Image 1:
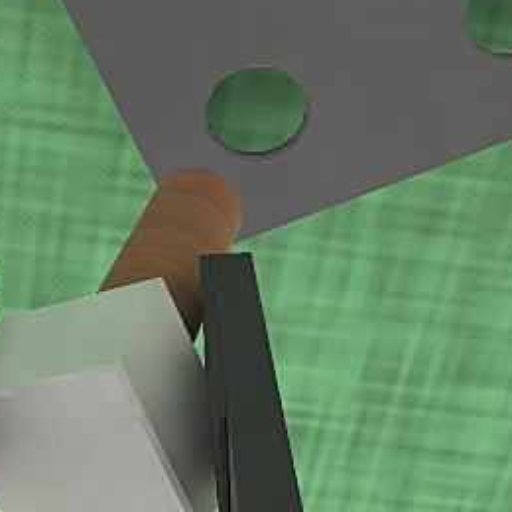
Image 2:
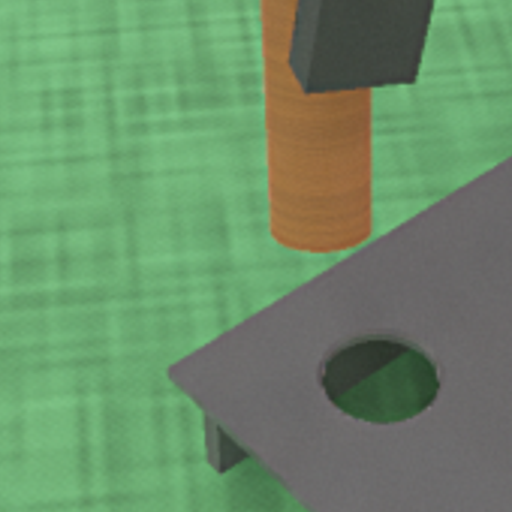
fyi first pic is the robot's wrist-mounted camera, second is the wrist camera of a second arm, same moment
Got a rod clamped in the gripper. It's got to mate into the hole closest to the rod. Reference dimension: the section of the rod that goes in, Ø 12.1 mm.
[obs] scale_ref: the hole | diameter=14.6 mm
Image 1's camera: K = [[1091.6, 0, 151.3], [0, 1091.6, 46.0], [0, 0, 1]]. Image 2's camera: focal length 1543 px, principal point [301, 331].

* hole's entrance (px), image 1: [256, 114]
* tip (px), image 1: [197, 209]
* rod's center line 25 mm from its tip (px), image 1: [146, 315]
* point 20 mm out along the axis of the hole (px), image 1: [272, 185]
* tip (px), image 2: [321, 228]
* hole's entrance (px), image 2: [381, 374]
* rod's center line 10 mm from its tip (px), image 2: [319, 150]
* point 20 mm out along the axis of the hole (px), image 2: [387, 259]
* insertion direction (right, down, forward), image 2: [0.00, 0.67, 0.74]
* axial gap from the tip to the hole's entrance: 17.6 mm
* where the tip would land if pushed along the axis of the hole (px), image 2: [320, 329]
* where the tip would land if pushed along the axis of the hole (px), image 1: [191, 144]
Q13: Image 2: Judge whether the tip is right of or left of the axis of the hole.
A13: left
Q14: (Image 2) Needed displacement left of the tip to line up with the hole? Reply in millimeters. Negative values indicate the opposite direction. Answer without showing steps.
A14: -7.7
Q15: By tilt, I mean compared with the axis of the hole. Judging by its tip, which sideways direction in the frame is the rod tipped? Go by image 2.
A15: Right
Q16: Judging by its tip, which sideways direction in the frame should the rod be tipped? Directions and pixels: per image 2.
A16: Left
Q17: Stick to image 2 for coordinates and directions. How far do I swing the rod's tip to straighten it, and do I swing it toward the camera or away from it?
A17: 16°, away from the camera
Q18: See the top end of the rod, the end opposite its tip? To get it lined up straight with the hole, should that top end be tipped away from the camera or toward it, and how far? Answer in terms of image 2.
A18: Toward the camera, 16 degrees.
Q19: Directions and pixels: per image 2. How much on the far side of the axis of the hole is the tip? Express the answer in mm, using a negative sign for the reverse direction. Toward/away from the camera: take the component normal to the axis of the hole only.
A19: +7.2
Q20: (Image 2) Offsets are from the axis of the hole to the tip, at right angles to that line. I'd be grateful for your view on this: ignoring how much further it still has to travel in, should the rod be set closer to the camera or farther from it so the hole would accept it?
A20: closer
